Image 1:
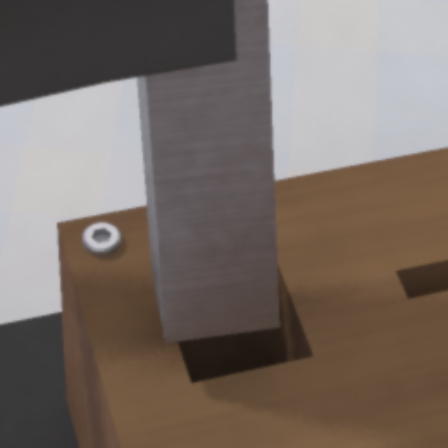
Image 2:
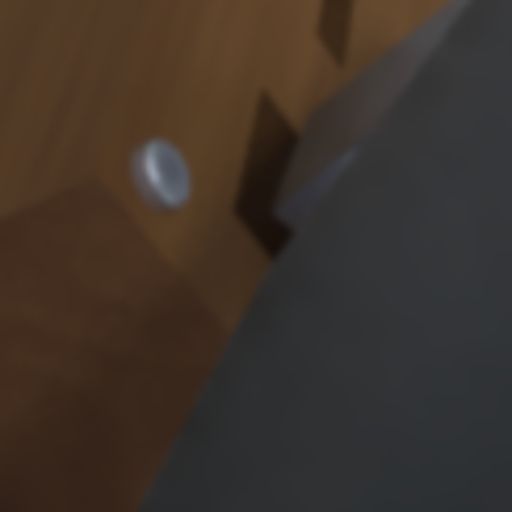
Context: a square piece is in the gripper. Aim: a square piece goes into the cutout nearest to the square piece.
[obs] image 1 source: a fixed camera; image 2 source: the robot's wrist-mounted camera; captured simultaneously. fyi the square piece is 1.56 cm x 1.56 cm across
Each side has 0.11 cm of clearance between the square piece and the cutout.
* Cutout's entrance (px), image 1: (235, 320)
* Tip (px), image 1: (214, 301)
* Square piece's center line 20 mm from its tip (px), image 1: (207, 180)
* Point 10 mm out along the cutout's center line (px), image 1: (237, 276)
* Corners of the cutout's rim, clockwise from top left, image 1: (158, 285), (276, 261), (313, 356), (191, 383)
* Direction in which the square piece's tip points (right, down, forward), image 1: [0.02, 0.86, 0.51]
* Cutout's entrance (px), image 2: (300, 212)
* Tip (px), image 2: (354, 215)
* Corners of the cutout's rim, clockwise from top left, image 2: (261, 85), (357, 214), (339, 345), (232, 211)
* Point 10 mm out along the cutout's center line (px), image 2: (396, 172)
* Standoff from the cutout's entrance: 6 mm
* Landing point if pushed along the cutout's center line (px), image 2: (297, 239)
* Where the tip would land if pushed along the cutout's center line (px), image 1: (213, 326)

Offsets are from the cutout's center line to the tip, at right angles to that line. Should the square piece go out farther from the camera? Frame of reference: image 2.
Yes

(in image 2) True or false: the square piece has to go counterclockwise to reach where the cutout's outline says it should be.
True.

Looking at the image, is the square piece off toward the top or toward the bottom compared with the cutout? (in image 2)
It's off toward the bottom of the image.

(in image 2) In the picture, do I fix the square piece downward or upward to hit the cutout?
Fix it upward in the picture.

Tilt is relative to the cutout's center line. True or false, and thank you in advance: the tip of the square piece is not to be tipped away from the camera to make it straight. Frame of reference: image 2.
True

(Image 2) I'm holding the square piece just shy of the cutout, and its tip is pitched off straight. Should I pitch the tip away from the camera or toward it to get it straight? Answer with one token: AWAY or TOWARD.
TOWARD
